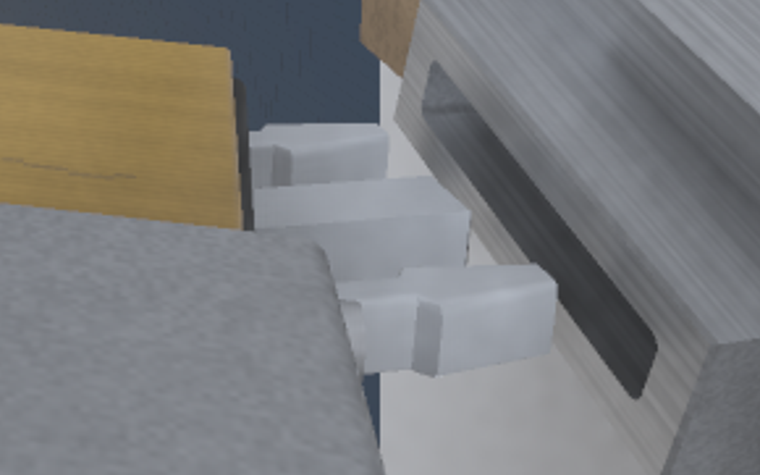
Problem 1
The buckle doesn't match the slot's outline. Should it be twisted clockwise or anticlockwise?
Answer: clockwise
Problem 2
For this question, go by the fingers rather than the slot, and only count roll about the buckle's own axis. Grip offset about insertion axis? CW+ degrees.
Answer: -16°
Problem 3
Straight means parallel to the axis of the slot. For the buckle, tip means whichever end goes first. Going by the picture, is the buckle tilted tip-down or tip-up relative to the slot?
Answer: tip-down
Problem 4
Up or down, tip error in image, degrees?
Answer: Down 2°
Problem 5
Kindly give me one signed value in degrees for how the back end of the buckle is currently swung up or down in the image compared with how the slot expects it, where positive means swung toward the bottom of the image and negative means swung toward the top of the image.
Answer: -2°
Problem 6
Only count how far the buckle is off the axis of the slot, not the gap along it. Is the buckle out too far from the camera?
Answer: Yes
